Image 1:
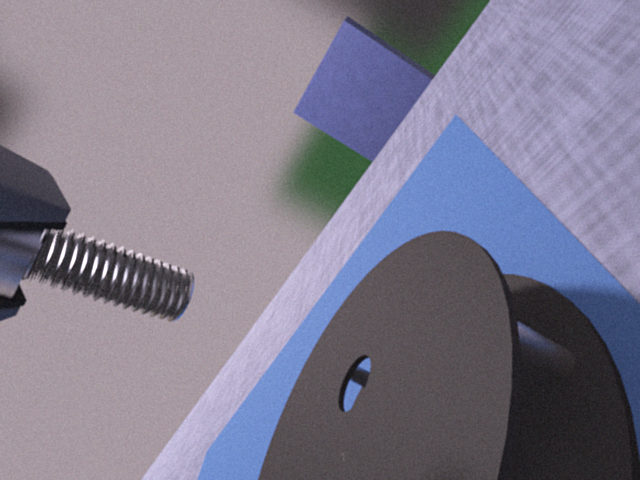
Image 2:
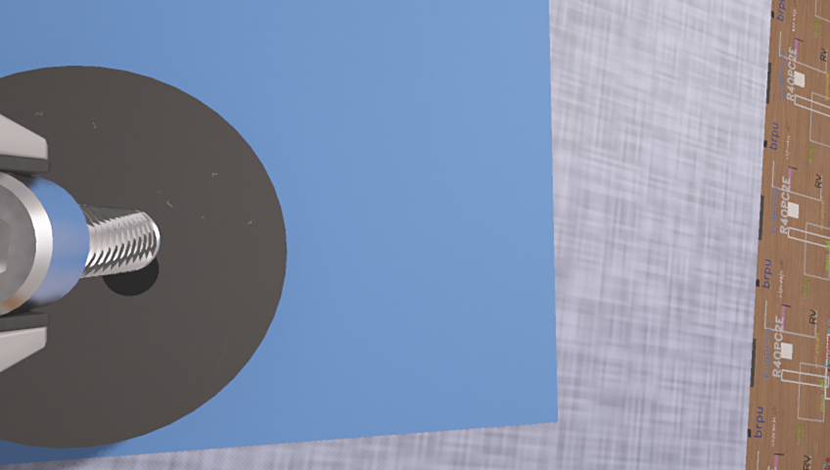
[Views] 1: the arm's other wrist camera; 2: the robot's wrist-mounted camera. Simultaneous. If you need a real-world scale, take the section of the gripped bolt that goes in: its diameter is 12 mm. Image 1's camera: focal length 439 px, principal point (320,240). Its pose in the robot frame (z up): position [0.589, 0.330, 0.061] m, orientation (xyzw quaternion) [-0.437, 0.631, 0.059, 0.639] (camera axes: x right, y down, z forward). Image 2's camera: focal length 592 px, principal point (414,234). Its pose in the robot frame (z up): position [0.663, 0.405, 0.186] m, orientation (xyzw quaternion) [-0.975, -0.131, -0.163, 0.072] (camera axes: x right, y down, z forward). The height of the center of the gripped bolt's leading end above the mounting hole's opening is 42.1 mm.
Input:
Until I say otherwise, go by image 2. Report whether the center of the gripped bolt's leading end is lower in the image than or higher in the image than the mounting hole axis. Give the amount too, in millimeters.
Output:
3.7 mm higher
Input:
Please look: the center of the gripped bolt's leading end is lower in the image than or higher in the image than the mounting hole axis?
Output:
Higher
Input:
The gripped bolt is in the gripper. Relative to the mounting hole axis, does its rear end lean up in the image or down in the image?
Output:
Down
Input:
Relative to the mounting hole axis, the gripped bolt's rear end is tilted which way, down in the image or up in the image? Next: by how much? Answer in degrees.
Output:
6 degrees down
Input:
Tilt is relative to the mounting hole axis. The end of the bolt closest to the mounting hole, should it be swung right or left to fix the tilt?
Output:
It should be swung left.
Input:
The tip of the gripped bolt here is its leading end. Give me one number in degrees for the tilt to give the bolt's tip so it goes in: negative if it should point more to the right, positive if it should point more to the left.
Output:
+21°
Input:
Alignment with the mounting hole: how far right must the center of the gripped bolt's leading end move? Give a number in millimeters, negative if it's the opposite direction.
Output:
-4.2
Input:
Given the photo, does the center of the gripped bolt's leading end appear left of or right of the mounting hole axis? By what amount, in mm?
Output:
4.2 mm right
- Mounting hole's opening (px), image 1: (353,382)
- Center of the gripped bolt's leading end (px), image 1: (182,296)
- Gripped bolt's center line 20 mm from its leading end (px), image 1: (86,266)
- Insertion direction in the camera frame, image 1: [0.86, 0.48, 0.18]
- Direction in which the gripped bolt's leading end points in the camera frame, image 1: [0.77, 0.37, 0.53]
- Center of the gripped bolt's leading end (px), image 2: (130,240)
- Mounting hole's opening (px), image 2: (130,269)
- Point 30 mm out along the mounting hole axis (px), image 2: (113,263)
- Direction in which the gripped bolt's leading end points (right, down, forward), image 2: [0.02, 0.00, 1.00]
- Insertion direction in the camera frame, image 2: [-0.34, 0.10, 0.94]
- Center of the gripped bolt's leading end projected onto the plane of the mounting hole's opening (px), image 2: (149,255)
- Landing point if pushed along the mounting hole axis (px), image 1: (345,379)
